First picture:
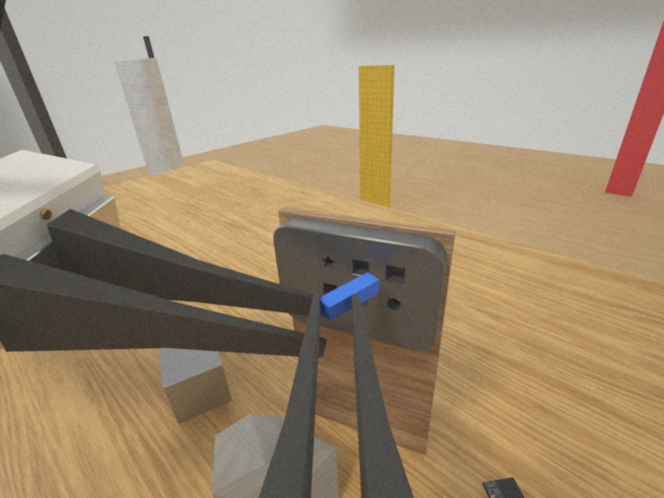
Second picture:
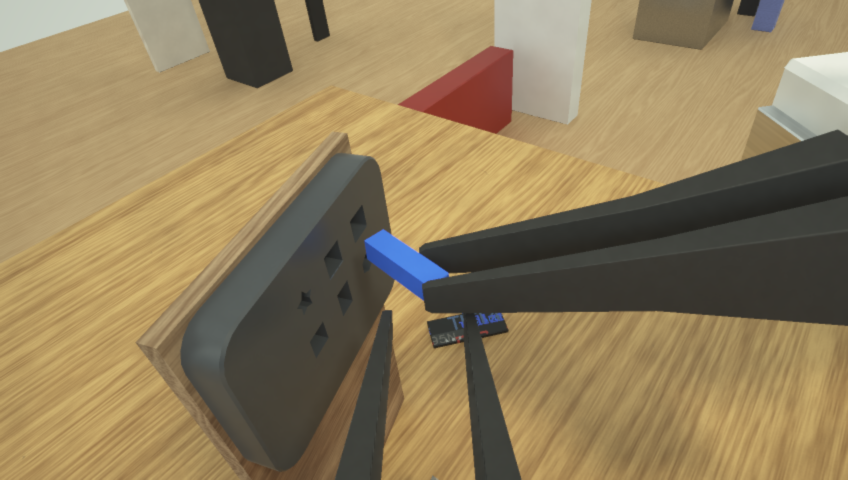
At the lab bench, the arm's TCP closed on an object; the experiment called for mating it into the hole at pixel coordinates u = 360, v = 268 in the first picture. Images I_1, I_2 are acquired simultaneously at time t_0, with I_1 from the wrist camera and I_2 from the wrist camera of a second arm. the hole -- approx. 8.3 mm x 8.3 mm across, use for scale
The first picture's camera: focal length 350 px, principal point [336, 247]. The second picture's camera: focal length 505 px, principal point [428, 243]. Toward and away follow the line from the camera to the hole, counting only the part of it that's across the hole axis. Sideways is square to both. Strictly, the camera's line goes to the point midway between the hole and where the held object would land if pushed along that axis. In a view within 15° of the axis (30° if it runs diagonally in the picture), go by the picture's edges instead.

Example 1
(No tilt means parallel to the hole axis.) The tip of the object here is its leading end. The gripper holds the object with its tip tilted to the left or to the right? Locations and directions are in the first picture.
The tip is tilted to the right.

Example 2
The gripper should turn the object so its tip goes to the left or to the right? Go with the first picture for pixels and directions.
So the tip goes to the left.

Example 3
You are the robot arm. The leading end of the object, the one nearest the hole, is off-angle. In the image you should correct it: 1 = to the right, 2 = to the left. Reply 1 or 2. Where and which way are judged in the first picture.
2

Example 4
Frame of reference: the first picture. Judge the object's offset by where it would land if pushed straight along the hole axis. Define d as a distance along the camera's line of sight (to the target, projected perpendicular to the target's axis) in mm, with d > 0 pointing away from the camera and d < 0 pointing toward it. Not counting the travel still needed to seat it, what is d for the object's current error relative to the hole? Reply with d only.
-4.2

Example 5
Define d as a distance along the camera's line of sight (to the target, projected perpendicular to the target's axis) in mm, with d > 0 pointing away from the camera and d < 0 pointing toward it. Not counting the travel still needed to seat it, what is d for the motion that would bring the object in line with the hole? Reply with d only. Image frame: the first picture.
4.2

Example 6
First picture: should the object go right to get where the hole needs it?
no

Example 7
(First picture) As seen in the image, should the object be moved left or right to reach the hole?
Left

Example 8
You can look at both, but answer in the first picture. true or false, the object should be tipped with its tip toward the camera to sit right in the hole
false

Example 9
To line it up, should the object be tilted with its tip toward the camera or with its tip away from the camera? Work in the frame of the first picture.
Tilt it 13.3° with its tip away from the camera.
